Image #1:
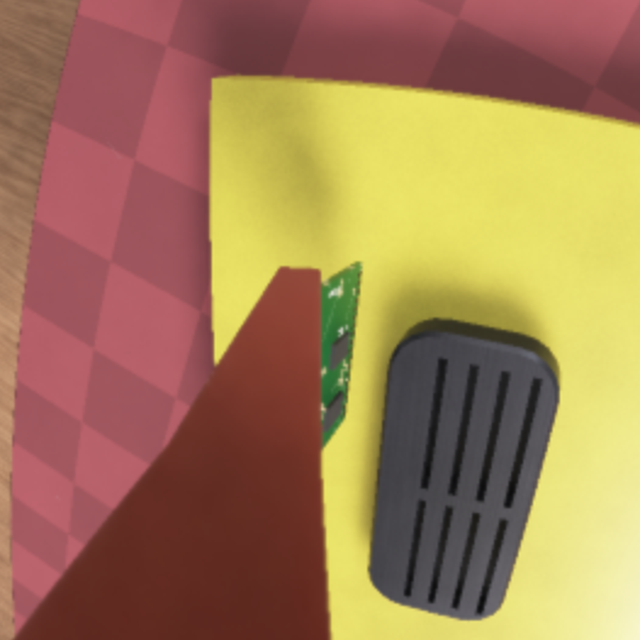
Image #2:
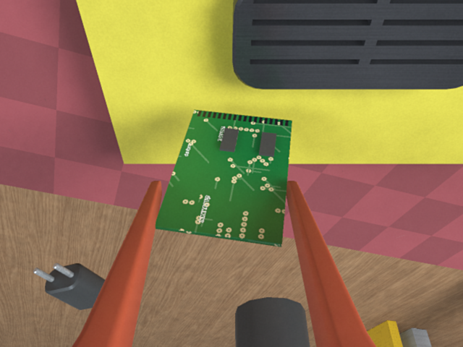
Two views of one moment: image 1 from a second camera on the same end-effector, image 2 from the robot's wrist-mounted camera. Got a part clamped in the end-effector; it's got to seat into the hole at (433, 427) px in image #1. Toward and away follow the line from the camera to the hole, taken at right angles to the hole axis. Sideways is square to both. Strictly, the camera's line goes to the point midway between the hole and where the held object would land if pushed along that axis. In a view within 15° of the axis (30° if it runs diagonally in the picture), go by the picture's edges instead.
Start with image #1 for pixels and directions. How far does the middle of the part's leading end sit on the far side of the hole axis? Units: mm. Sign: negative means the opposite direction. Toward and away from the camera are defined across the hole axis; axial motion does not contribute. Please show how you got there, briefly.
Image #1: leading end at (351, 342), hole at (433, 427)
Image #2: leading end at (242, 116), hole at (304, 61)
Let g be the gap along the axis, d the offset away from image #1's camera, and s the offset to the right in image #1
s ≈ -27.6 mm
In image #1 it looks -11.2 mm out along the axis: 0.55 g + 0.82 d + 0.12 s = -11.2
In image #2 it looks -27.3 mm across the axis (right is positive): 0.78 d + 0.63 s = -27.3
Solving: g = 4.6 mm, d = -12.7 mm
=> -12.7
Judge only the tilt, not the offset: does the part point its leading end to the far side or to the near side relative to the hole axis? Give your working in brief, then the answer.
If it were straight, the part would be seen about 31° from end-on
It's seen about 21° from end-on
Its back end leans 31 - 21 = 10° to the near side, so its leading end points to the far side
=> far side
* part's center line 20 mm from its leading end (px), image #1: (326, 367)
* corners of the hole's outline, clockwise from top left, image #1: (438, 357), (447, 359), (428, 489), (420, 487)
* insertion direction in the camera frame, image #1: [0.29, -0.46, 0.84]
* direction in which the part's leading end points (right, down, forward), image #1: [0.22, -0.32, 0.92]
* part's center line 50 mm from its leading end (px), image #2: (220, 218)
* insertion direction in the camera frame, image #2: [0.00, -0.77, 0.64]
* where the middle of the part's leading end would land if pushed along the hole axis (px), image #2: (242, 107)
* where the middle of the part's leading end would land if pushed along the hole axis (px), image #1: (357, 333)
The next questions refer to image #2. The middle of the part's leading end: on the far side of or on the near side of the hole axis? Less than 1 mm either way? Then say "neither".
far side
